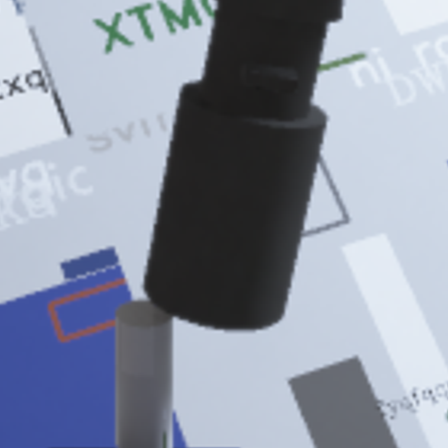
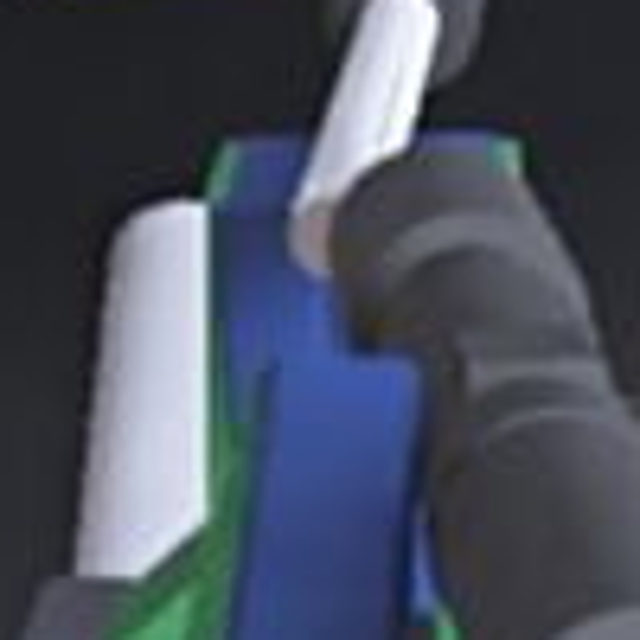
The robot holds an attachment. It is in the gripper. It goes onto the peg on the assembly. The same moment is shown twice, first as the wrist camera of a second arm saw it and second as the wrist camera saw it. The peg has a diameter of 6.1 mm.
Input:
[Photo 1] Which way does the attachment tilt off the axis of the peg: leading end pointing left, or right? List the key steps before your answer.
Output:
Leading end at [213, 300]
30 mm back along its center line: [271, 18]
If it were straight, that would be at [218, 20]
The difference has a component of 54.1 px right
At about 10.41 px/mm, that's 54.1 / 10.41 = 5.2 mm
Its tail end leans asin(5.2 / 30) = 10° that way, so its leading end points left
=> left

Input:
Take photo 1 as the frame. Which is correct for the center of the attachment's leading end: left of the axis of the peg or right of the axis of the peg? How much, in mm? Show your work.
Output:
Leading end at [213, 300], peg at [144, 313]
Gap along the axis ≈ 1.5 mm
Pushed straight on, it lands at [212, 313]
Its miss has a component of 68.5 px right
Scale that way ≈ 9.7 px/mm
Offset = 68.5 / 9.7 = 7.1 mm
=> right, 7.1 mm

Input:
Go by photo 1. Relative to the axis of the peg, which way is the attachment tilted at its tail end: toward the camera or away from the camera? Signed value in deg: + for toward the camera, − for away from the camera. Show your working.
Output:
If it were straight, the attachment would be seen about 62° from end-on
It's seen about 68° from end-on
Its tail end leans 68 - 62 = 6° away from the camera, so its leading end points toward the camera
=> -6

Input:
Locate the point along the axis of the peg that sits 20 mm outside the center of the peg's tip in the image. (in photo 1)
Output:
[144, 132]

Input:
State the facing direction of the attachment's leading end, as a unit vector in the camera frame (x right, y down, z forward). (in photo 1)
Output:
[-0.18, 0.94, 0.29]

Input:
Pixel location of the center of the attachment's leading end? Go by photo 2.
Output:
[433, 244]

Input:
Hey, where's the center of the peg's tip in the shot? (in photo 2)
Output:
[333, 236]

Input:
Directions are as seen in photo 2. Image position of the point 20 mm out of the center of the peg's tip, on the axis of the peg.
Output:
[300, 341]

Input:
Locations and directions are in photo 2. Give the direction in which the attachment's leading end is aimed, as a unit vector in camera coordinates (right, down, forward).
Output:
[-0.14, -0.11, 0.98]

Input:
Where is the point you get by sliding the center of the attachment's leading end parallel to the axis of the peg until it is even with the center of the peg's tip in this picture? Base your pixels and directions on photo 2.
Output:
[435, 237]
